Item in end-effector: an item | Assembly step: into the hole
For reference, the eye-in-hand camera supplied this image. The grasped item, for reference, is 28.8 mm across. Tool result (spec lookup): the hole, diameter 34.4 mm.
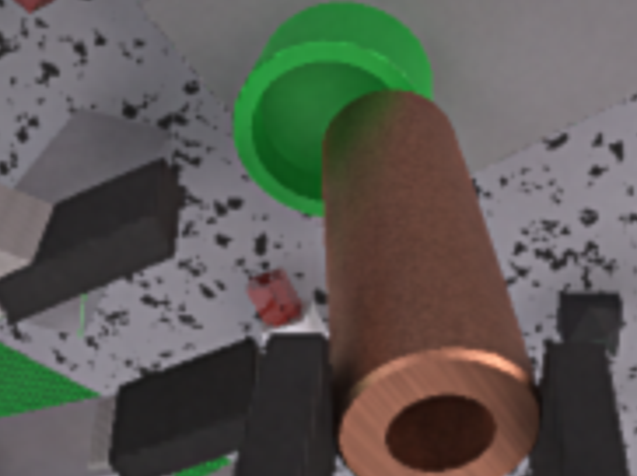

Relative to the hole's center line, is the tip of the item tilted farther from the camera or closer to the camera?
farther
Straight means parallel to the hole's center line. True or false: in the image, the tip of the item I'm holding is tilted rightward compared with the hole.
False
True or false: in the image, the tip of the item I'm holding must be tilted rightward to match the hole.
True
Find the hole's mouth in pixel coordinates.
[329, 134]
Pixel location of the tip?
[389, 151]
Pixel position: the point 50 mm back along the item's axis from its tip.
[414, 289]
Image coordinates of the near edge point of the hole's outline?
[343, 62]
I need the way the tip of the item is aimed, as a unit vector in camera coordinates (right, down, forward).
[-0.09, -0.68, 0.72]
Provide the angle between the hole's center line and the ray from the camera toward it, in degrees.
27.0°
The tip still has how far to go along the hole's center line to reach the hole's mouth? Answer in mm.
3.1 mm
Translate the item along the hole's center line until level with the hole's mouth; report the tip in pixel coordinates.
[390, 144]
